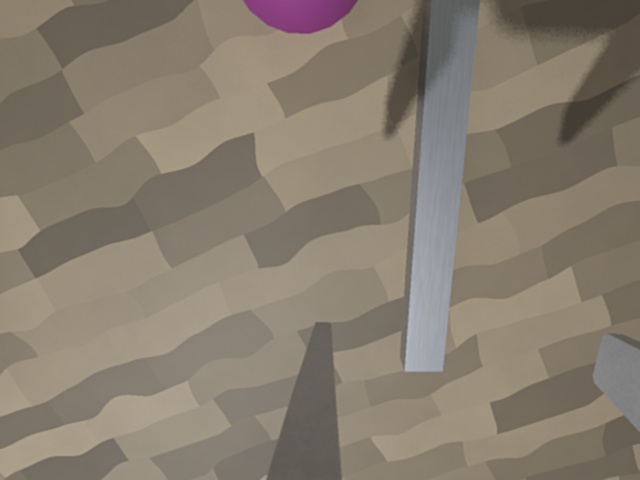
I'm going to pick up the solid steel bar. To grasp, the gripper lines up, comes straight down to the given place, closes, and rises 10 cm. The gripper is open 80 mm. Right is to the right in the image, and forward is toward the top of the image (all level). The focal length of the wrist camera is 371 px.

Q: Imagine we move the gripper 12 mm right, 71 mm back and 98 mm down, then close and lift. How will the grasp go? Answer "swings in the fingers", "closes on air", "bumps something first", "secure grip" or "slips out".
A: swings in the fingers

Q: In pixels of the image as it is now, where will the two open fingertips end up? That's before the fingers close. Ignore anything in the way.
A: (347, 367) and (480, 372)
